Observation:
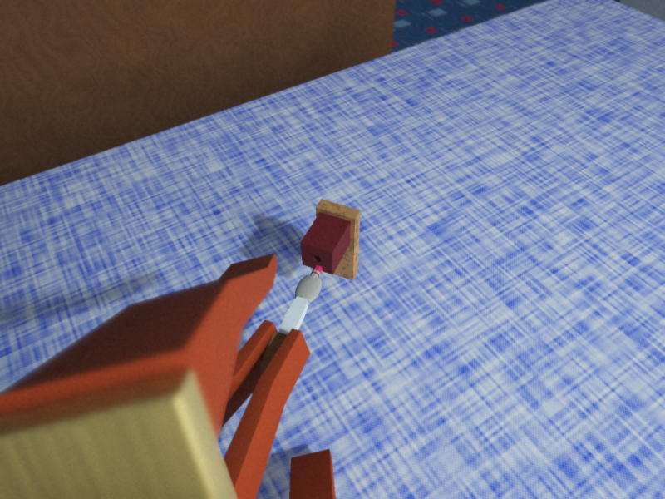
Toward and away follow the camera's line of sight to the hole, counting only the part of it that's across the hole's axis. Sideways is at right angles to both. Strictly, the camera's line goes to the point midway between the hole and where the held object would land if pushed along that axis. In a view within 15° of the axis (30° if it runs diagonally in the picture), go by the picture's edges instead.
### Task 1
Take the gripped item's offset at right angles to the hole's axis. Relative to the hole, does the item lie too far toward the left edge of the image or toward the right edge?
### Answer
It lies too far toward the right edge.
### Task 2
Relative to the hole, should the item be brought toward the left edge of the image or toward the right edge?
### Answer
It should be brought toward the left edge.
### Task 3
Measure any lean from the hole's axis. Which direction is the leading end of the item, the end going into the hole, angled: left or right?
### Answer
left
